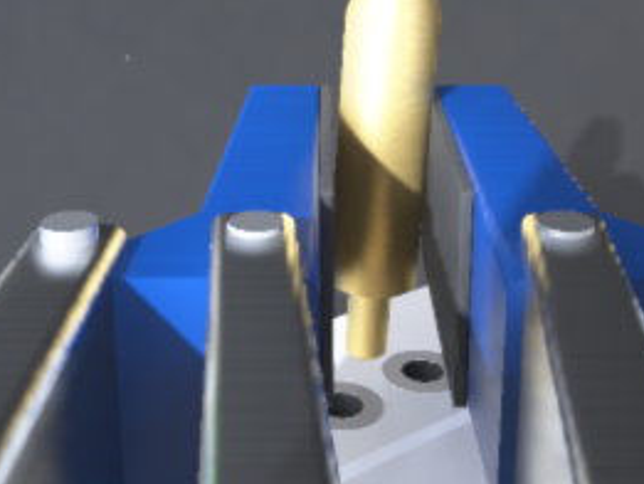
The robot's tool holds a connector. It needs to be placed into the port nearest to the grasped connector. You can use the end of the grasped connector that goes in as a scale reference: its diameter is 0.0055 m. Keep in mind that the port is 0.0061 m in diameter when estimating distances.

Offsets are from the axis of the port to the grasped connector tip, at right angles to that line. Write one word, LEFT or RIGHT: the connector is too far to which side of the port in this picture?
RIGHT
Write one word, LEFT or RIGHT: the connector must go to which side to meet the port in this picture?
LEFT
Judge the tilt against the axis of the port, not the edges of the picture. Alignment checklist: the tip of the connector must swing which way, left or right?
right
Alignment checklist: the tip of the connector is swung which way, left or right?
left
